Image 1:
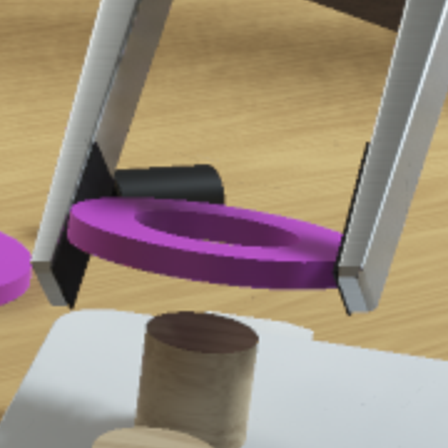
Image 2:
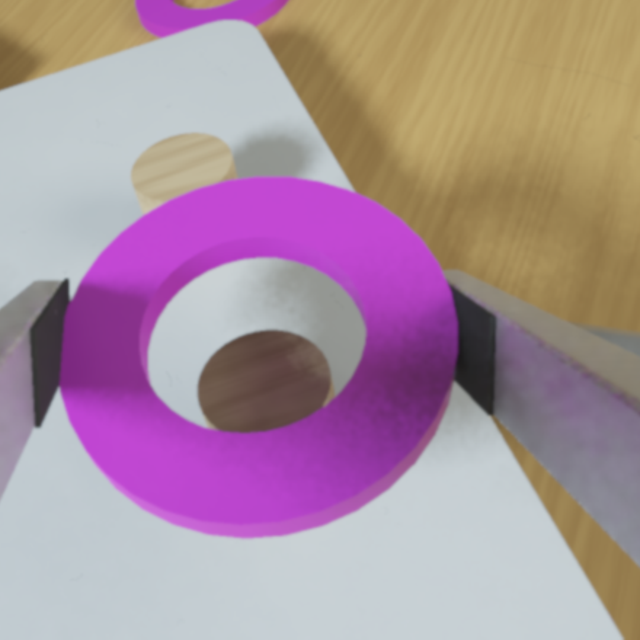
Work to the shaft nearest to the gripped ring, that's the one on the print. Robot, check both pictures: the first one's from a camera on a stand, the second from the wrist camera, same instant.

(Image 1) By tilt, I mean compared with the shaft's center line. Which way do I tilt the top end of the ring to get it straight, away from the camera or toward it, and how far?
Toward the camera, 8.8 degrees
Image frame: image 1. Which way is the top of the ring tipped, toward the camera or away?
away
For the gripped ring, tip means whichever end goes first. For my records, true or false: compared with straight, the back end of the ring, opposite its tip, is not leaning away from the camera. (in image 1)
False
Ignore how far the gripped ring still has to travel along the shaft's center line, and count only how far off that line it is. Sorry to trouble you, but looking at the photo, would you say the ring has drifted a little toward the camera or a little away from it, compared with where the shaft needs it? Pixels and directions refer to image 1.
away
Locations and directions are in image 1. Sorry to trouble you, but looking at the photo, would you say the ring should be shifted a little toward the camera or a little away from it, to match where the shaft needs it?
toward
